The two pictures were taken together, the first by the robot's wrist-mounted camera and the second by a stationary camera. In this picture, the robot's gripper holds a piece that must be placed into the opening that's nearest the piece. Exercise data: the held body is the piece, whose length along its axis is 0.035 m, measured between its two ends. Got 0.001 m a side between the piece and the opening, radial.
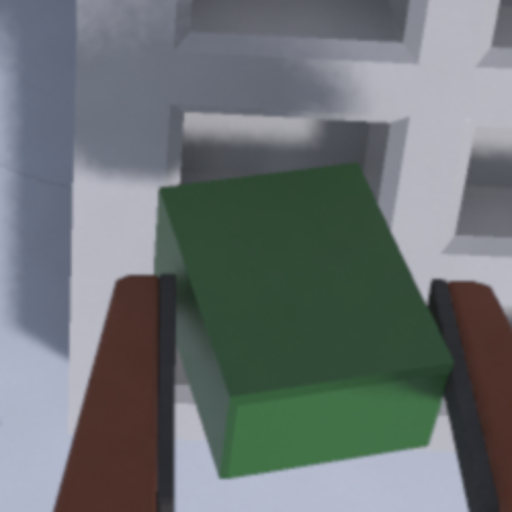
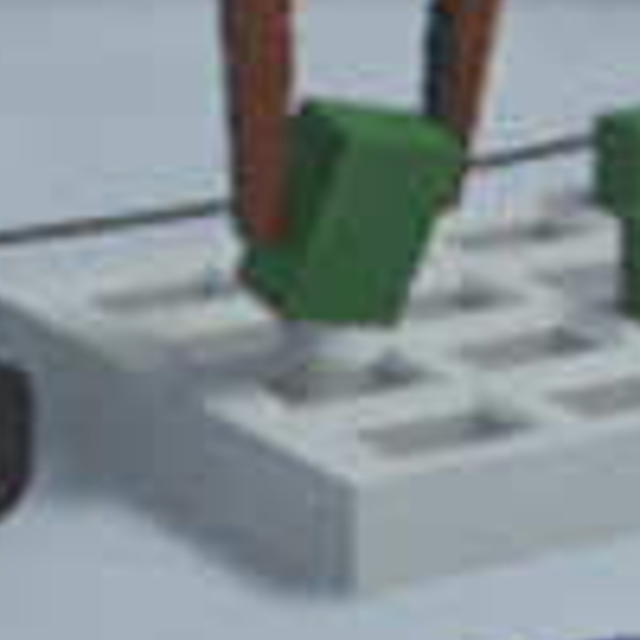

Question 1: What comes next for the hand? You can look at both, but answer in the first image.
Tilt the piece's rear end 11.3° left and 16.5° to the near side, pivoting on its leading end. Move the piece 4 mm right and 2 mm to the far side. Then push it straight in.

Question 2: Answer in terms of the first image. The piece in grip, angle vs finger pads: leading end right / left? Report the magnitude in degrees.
13.9° left

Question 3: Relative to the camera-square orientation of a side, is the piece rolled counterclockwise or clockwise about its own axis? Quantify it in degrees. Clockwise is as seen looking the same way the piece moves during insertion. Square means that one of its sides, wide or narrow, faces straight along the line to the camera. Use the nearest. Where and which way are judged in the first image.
20.6° clockwise

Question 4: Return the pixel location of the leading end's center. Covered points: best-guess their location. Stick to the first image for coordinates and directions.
(252, 214)

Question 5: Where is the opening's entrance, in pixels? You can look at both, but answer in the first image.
(282, 180)

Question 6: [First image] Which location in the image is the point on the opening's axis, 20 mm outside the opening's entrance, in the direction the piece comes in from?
(292, 256)

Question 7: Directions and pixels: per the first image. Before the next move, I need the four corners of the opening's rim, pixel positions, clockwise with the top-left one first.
(184, 118), (392, 129), (375, 238), (177, 228)

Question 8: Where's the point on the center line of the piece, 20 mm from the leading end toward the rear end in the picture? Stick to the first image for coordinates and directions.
(297, 329)

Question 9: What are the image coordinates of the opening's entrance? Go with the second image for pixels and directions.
(340, 376)

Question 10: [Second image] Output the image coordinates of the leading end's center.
(312, 307)

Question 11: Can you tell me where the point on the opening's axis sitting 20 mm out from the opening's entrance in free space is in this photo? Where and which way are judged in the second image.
(341, 261)

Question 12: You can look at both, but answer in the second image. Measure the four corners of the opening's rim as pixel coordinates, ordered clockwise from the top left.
(244, 375), (378, 349), (435, 377), (300, 403)

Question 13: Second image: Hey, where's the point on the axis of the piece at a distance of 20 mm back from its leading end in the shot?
(353, 201)

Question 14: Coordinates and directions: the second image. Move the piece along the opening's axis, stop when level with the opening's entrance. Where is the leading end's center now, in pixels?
(311, 378)

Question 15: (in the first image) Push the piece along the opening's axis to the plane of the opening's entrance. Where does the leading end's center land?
(247, 168)

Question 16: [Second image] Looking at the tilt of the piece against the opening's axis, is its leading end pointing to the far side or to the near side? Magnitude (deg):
3.3° to the far side

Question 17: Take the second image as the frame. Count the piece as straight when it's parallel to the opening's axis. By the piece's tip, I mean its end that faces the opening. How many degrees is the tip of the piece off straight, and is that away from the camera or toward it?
3.3°, away from the camera
